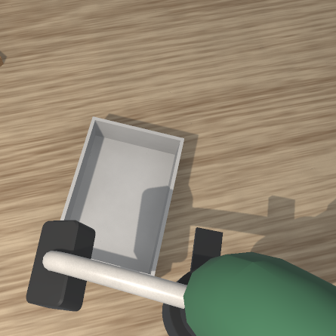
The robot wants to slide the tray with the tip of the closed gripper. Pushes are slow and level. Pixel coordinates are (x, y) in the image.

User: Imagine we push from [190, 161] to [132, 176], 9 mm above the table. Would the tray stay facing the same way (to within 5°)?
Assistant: No.
